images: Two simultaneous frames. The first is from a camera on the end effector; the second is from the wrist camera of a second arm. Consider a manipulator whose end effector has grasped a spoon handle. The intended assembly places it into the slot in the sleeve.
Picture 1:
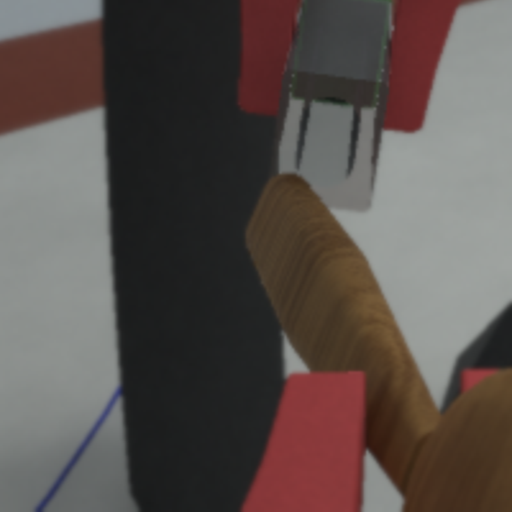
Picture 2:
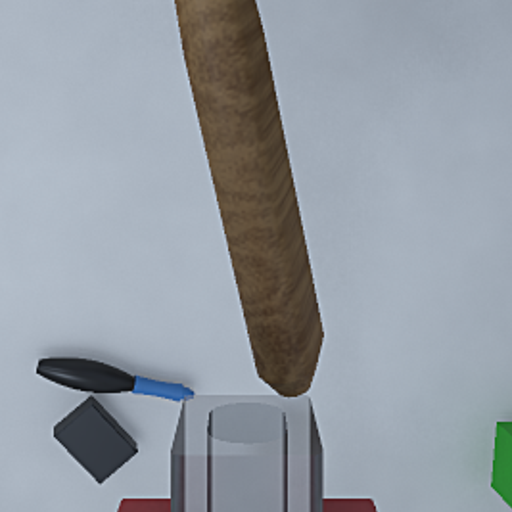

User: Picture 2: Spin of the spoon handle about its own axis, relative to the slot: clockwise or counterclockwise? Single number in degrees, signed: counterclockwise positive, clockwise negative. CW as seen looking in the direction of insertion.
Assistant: -18
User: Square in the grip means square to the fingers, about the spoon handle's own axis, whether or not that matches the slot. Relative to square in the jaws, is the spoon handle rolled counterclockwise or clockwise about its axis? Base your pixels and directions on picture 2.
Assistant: Clockwise
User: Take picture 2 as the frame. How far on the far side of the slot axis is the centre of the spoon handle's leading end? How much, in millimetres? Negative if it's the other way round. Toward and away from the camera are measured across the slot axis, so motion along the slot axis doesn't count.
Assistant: 11.6
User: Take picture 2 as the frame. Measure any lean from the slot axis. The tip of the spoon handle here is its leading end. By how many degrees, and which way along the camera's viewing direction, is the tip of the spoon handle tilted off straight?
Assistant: 19° away from the camera
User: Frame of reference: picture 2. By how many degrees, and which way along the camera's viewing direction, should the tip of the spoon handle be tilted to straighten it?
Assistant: 19° toward the camera
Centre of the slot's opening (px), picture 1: (327, 142)
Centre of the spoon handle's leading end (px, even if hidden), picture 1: (274, 210)
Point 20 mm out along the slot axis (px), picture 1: (317, 210)
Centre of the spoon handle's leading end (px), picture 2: (296, 378)
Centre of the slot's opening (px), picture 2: (247, 421)
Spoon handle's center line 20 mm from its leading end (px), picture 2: (267, 241)
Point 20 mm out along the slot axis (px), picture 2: (247, 251)
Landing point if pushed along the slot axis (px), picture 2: (296, 394)
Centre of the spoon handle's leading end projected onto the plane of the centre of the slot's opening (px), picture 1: (276, 203)
